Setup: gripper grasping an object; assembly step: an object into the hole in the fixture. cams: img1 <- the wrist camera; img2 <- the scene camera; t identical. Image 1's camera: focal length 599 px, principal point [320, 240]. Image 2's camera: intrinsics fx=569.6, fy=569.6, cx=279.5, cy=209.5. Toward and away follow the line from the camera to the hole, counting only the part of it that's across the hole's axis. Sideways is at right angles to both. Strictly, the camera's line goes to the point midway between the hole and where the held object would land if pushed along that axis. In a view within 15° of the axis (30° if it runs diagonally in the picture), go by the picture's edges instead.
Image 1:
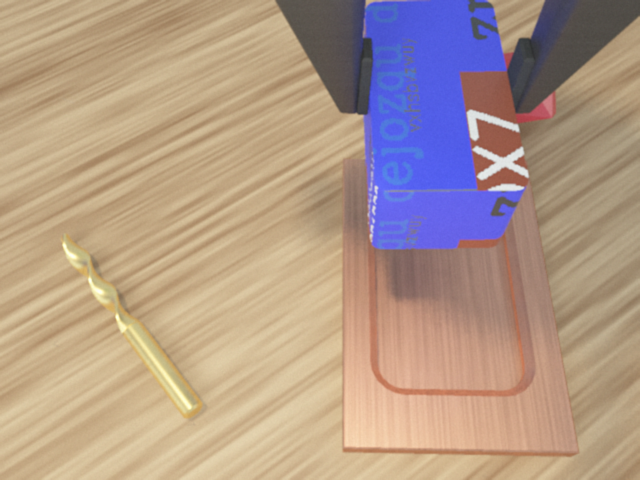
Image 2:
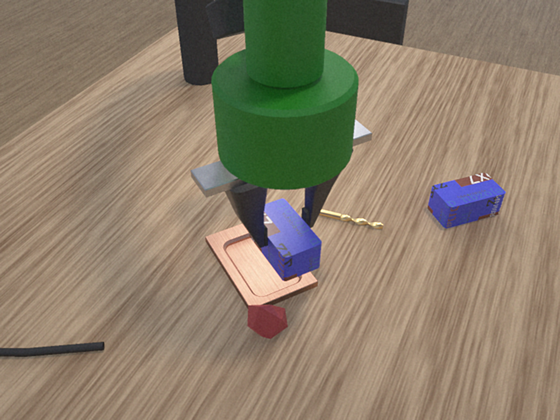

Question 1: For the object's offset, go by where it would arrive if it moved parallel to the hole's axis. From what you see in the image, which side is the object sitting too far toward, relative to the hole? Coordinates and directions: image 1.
The left
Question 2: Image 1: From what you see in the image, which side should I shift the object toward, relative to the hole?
The right
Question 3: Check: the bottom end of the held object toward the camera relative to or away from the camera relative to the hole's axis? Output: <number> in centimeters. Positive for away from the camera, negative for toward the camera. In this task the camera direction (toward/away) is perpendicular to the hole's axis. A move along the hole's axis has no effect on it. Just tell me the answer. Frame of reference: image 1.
1.65
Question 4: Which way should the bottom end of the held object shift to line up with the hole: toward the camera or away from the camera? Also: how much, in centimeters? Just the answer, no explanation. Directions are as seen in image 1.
toward, 1.65 cm
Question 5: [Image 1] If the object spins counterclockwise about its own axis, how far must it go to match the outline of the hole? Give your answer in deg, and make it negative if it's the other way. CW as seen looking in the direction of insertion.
-1
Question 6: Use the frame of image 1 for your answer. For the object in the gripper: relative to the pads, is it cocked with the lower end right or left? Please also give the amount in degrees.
right, 1°
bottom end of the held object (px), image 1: [425, 152]
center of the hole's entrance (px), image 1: [444, 274]
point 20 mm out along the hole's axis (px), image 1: [460, 236]
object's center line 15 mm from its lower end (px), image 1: [434, 110]
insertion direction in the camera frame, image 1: [0.00, 0.48, 0.88]
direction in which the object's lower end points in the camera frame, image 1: [0.02, 0.49, 0.87]
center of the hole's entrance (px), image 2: [261, 260]
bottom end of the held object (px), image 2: [283, 250]
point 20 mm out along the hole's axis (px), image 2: [260, 241]
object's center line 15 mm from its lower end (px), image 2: [283, 234]
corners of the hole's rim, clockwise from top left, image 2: [223, 244], [264, 228], [302, 278], [257, 297]
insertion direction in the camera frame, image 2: [0.00, 0.75, 0.66]
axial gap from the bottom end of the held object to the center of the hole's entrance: 2.53 cm
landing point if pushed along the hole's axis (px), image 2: [283, 275]
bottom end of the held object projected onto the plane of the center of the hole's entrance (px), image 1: [411, 208]
